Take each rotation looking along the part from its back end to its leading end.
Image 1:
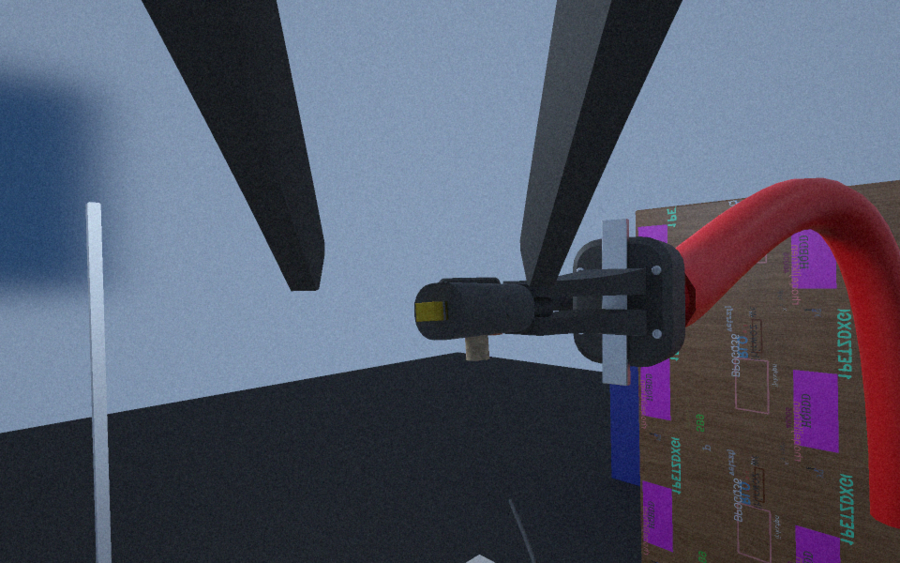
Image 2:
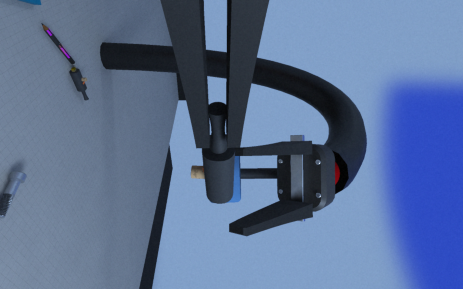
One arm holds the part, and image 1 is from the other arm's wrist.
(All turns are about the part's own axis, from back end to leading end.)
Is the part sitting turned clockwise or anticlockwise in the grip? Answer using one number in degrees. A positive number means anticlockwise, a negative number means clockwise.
-5
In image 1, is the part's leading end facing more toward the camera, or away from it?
toward
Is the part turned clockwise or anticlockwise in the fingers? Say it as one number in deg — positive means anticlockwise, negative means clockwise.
-5
